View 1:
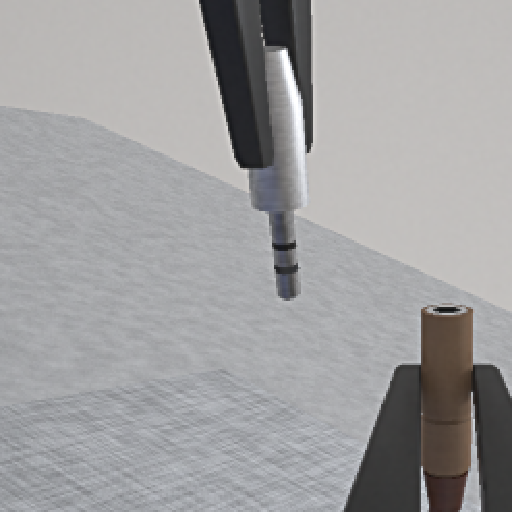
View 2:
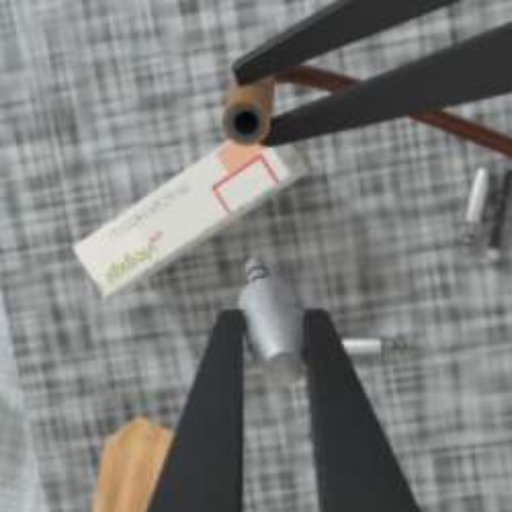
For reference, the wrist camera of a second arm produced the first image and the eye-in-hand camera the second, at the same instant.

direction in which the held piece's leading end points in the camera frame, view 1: [0.03, 0.89, 0.45]
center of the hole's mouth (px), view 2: (246, 123)
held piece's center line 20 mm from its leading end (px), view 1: (276, 160)
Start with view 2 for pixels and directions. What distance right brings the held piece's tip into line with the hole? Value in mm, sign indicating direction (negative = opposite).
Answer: -4.9
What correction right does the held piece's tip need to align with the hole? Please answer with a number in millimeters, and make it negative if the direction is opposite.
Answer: -4.9
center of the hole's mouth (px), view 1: (447, 310)
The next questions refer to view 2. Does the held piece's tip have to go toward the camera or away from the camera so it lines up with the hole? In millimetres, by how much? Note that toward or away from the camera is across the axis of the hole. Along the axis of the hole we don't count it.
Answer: toward, 23.1 mm
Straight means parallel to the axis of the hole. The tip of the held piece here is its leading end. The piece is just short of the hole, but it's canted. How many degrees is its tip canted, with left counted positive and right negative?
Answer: +9°
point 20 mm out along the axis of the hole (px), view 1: (448, 163)
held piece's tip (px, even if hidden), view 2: (255, 265)
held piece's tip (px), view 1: (289, 297)
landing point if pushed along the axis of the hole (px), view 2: (255, 265)
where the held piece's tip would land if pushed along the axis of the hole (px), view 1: (289, 299)
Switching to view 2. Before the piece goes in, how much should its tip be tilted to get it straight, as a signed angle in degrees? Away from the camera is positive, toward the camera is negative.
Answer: -3°
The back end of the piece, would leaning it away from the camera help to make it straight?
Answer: Yes
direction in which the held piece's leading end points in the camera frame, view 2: [-0.11, -0.45, 0.89]
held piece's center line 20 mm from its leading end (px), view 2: (270, 320)
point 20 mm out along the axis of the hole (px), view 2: (237, 166)
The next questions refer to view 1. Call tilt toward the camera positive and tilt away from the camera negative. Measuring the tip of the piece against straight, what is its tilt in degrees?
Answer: -9°
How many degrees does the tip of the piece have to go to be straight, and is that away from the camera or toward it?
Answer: 9°, toward the camera
